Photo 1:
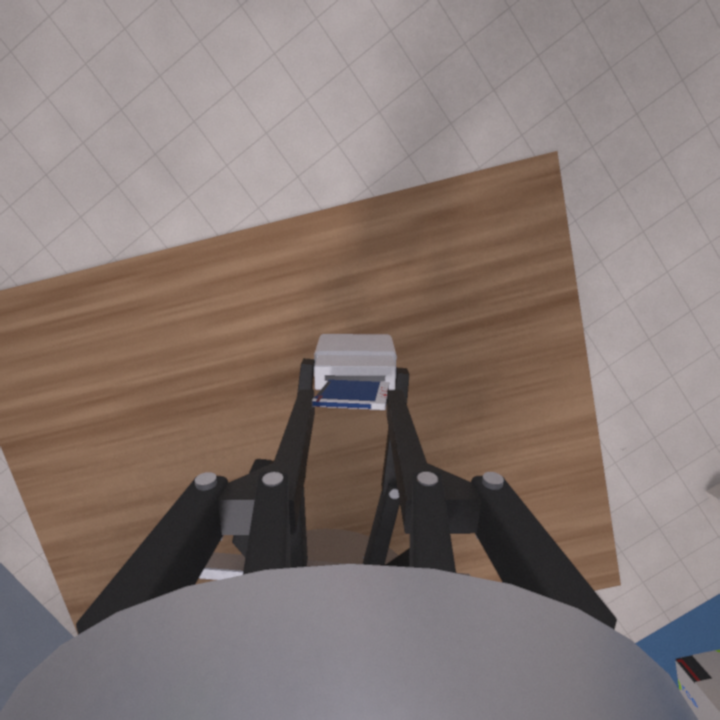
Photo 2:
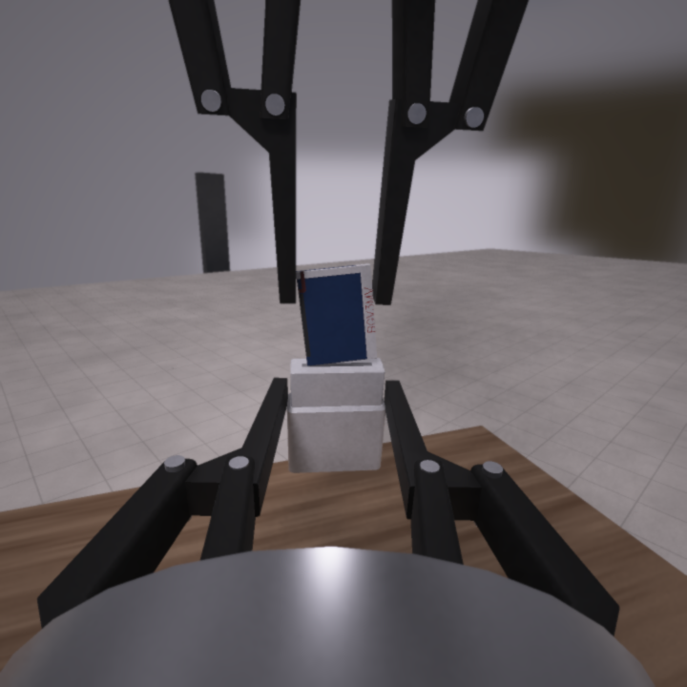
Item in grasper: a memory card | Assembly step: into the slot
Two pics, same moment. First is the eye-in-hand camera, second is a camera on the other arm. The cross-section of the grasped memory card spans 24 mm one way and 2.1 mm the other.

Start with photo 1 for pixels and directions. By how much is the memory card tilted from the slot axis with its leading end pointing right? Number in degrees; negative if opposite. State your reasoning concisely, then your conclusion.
Leading end at [358, 383]
30 mm back along its center line: [349, 403]
If it were straight, that would be at [359, 416]
The difference has a component of 10.0 px left
At about 3.04 px/mm, that's 10.0 / 3.04 = 3.3 mm
Its back end leans asin(3.3 / 30) = 6° that way, so its leading end points right
=> +6
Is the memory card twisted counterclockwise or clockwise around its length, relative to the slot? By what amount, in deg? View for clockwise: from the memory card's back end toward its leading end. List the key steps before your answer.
Across its leading end, its midline runs from [328, 381] to [389, 384]
Matched to the slot, that would run from [328, 381] to [389, 384]
So it's rolled about 0°
=> 0 degrees
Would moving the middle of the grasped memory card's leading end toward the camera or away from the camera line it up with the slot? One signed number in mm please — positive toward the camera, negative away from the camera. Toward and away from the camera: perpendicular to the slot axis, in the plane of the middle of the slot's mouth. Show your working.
Photo 1: leading end at [358, 383], slot at [355, 378]
Photo 2: leading end at [342, 361], slot at [337, 364]
Let g be the gap along the axis, d the offset away from photo 1's camera, and s the offset to the right in photo 1
s ≈ 1.5 mm
In photo 1 it looks 1.9 mm out along the axis: 0.36 g + 0.93 d - 0.01 s = 1.9
In photo 2 it looks 1.2 mm out along the axis: 0.88 g - 0.48 d + 0.05 s = 1.2
Solving: g = 2.0 mm, d = 1.3 mm
=> +1.3
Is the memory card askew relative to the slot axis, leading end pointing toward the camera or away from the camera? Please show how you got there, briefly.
If it were straight, the memory card would be seen about 22° from end-on
It's seen about 14° from end-on
Its back end leans 22 - 14 = 8° toward the camera, so its leading end points away from the camera
=> Away
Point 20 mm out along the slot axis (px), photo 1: [354, 398]
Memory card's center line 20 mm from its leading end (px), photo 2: [336, 304]
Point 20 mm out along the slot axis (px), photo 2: [338, 310]
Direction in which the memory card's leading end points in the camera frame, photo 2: [0.09, 0.95, 0.30]
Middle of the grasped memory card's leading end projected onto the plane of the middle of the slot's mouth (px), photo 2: [341, 366]
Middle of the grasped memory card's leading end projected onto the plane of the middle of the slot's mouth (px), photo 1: [358, 381]
